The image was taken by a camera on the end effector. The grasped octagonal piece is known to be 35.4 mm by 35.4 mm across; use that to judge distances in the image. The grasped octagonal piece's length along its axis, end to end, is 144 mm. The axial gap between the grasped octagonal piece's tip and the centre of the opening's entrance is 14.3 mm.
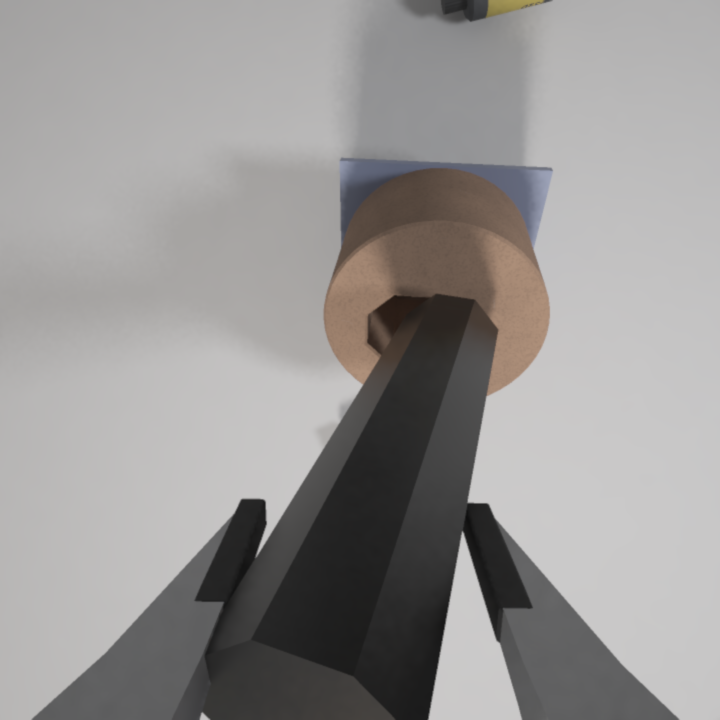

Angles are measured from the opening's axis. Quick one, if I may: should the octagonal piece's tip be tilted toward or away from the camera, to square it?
Toward

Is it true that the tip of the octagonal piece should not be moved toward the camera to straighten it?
No

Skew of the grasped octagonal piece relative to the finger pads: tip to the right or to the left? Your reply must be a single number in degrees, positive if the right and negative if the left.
17

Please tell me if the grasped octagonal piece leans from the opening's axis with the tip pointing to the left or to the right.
right

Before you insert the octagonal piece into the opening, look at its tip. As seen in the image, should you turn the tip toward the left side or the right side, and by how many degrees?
The left side, 10 degrees

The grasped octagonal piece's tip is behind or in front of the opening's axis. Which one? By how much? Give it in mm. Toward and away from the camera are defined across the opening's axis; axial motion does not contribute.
8.1 mm in front

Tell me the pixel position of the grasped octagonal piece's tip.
(449, 338)

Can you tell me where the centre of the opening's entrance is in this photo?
(409, 333)

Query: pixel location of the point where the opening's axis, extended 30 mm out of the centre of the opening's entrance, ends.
(405, 379)

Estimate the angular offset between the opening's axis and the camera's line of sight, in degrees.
36

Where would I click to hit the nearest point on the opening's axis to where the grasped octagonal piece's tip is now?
(407, 354)

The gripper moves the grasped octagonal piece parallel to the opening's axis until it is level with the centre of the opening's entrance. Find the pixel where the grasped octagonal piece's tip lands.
(448, 318)

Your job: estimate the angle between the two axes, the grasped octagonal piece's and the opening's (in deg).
16
